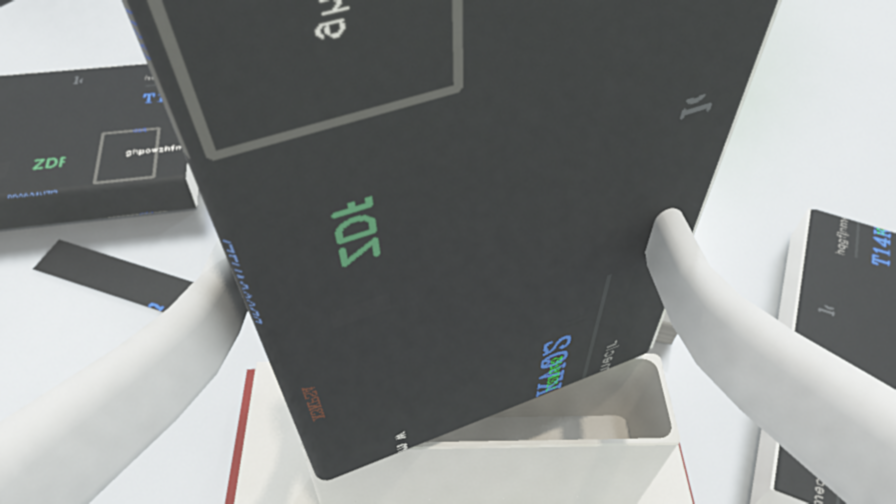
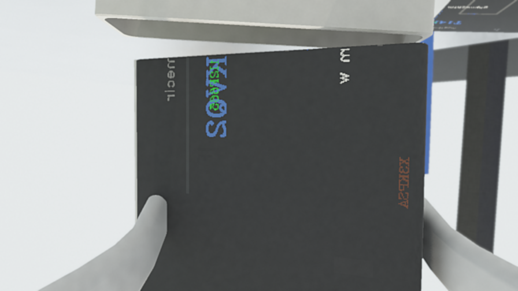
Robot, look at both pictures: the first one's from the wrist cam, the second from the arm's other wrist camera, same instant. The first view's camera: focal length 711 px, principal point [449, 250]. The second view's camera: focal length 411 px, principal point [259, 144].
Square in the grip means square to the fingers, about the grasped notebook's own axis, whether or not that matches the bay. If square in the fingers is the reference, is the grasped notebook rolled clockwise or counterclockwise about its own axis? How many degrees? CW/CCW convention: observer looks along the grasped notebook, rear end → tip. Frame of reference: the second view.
counterclockwise, 22 degrees

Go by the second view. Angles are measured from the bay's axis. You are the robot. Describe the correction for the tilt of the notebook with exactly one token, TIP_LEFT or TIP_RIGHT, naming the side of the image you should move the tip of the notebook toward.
TIP_RIGHT

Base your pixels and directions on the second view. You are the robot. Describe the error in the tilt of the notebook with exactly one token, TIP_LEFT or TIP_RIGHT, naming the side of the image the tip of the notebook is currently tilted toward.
TIP_LEFT

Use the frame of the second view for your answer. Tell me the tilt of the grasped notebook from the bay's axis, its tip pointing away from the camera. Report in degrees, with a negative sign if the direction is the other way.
-1

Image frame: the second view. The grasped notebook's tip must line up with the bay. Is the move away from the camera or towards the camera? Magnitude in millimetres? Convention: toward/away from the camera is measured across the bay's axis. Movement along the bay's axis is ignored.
towards, 2.7 mm

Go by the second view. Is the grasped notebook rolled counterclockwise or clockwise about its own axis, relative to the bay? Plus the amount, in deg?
counterclockwise, 21 degrees

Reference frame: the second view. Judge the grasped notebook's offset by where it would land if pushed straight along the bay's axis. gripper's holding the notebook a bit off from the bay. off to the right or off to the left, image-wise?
to the right

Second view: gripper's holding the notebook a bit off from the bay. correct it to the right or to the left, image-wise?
to the left
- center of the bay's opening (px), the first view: [490, 399]
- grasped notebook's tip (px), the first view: [478, 378]
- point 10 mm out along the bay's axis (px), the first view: [493, 377]
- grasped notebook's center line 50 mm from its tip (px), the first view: [482, 231]
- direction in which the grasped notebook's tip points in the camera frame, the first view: [0.02, 0.64, 0.77]
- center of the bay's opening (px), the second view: [263, 36]
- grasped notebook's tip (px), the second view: [272, 57]
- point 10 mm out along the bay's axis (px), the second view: [261, 72]
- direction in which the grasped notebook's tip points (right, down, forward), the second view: [0.01, -1.00, -0.05]
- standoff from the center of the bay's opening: 5.1 mm
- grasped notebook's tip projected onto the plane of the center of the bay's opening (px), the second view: [273, 38]
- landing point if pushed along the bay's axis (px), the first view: [476, 388]
